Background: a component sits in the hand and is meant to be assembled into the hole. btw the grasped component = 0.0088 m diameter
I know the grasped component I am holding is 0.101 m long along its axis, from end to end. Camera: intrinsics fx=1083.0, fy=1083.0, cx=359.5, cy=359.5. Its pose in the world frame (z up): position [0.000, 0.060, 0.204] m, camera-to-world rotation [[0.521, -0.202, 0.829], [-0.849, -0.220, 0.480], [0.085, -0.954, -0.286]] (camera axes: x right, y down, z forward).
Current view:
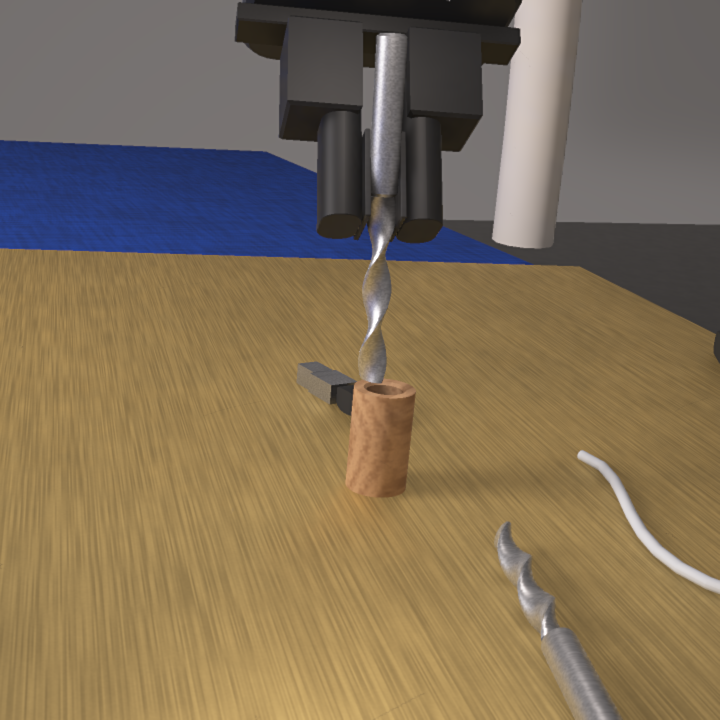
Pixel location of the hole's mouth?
(385, 388)
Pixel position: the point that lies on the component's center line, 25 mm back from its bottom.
(376, 299)
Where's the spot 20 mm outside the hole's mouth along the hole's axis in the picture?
(391, 325)
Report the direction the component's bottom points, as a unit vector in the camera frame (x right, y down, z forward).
[-0.06, 0.97, 0.24]
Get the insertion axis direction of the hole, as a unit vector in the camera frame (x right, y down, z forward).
[-0.09, 0.95, 0.29]
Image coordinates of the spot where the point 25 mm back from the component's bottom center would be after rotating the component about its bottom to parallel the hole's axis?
(378, 300)
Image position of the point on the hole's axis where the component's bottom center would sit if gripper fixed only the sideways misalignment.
(385, 378)
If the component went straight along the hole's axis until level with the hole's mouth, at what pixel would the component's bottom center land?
(370, 389)
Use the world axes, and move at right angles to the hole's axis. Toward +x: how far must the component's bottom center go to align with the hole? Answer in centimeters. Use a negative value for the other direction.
0.45
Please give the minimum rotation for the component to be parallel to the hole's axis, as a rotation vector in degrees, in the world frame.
[3, -2, 0]
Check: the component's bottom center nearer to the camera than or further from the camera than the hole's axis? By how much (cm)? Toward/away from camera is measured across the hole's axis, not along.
0.26 cm nearer
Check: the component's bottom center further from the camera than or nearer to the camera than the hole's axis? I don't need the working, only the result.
nearer
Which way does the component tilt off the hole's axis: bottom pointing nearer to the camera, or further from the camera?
nearer
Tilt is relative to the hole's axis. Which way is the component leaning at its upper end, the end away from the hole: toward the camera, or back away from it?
Back away from it
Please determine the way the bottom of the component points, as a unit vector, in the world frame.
[-0.03, -0.05, -1.00]
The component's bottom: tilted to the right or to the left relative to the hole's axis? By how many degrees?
2° right
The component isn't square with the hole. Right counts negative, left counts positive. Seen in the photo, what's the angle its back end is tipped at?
2°
